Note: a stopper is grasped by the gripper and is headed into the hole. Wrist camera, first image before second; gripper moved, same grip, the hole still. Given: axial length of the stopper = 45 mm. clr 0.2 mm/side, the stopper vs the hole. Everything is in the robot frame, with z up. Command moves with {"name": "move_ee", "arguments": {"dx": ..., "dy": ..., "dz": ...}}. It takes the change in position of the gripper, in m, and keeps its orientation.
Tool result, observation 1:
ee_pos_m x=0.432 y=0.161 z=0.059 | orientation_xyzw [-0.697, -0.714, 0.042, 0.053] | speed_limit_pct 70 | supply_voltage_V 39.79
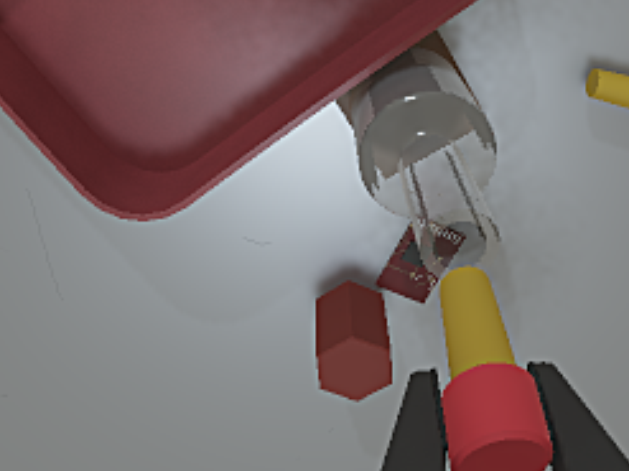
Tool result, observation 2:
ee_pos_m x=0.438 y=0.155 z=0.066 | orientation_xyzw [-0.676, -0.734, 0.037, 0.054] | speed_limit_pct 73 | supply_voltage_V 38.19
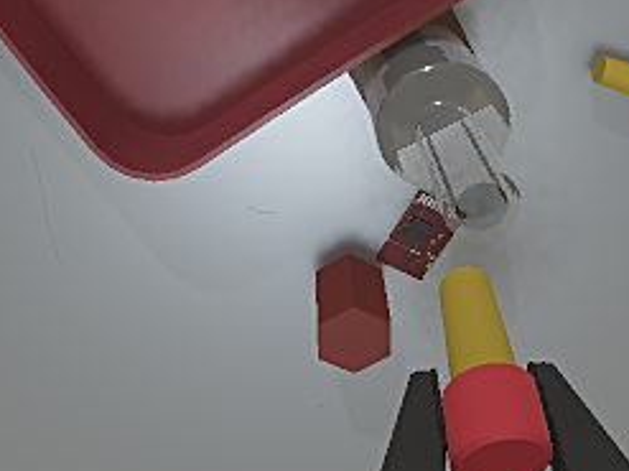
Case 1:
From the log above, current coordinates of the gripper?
x=0.438 y=0.155 z=0.066

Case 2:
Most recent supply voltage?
38.19 V
